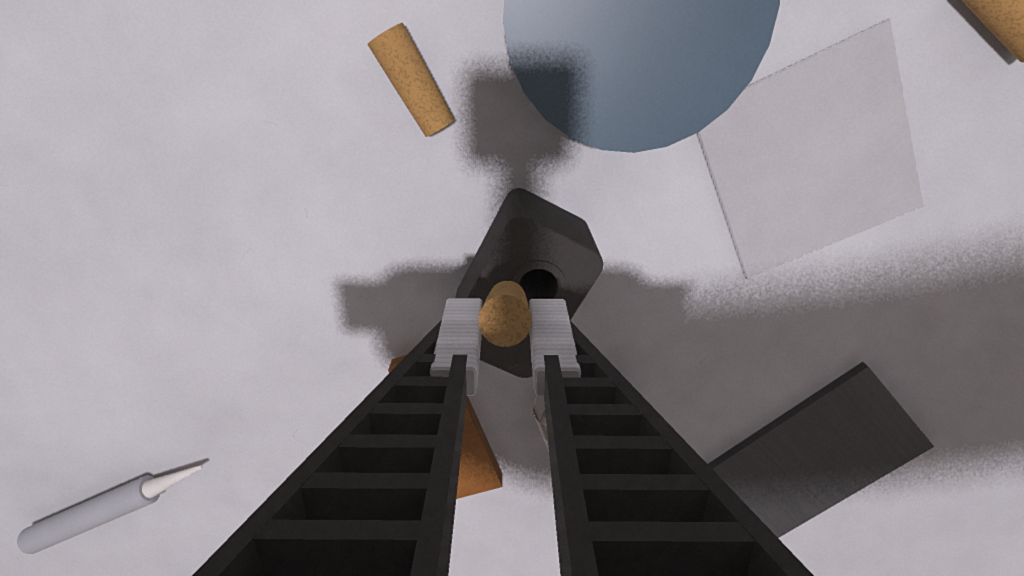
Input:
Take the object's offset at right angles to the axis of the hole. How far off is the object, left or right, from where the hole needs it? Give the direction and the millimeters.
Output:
9.7 mm left

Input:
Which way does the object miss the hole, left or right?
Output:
left

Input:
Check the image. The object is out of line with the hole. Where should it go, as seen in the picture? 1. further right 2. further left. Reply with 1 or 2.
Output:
1

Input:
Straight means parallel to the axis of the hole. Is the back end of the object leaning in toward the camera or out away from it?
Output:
toward

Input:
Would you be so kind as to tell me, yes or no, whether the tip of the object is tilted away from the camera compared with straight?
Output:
Yes
